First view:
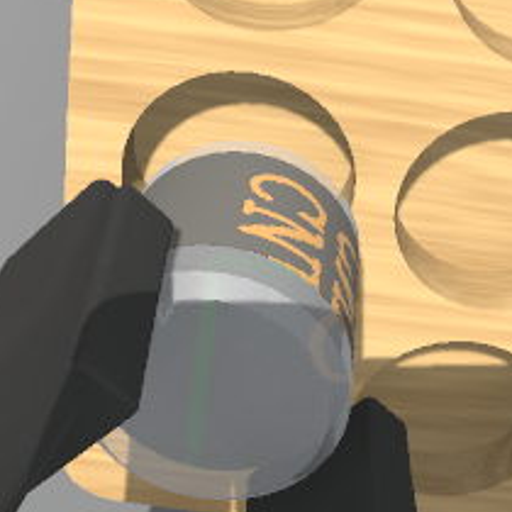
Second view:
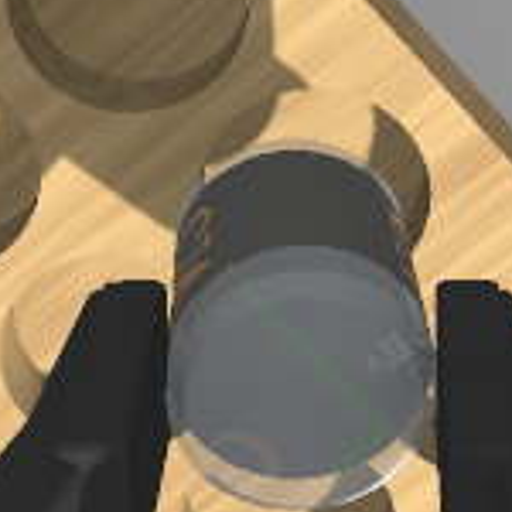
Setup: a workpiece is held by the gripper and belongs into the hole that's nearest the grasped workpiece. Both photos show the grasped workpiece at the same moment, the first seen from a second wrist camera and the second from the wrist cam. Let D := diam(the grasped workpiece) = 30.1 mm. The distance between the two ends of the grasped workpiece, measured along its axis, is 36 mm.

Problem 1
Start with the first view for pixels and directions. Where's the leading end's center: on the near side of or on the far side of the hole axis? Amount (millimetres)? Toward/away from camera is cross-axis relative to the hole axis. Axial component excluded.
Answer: Far side, 2.4 mm
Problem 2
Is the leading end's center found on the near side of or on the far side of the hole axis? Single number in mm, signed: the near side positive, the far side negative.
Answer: -2.4
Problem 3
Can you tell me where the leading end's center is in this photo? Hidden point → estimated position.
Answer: (245, 239)
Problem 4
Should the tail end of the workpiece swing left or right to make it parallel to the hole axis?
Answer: Right
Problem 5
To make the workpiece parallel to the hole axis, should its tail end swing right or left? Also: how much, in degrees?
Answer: Right, 3.0°
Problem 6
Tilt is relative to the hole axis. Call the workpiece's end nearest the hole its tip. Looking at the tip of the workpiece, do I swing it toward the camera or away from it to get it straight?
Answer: Toward
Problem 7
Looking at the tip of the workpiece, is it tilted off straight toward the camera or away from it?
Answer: Away
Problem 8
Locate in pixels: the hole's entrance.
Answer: (237, 180)
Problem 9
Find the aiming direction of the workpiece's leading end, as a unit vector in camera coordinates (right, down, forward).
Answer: [0.09, -0.49, 0.87]
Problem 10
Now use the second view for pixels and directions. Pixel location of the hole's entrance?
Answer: (314, 197)
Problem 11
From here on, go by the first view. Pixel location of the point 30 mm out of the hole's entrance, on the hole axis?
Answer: (218, 301)
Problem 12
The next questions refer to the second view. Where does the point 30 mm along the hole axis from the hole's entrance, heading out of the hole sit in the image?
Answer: (313, 317)
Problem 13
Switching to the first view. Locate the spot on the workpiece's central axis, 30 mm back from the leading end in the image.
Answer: (214, 369)
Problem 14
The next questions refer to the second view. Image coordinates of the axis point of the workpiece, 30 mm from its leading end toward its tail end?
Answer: (301, 369)
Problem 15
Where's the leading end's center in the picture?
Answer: (289, 235)
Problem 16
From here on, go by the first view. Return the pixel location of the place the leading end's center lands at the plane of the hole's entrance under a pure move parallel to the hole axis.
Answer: (251, 197)
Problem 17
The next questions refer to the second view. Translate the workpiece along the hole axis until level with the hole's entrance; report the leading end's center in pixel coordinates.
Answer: (291, 194)
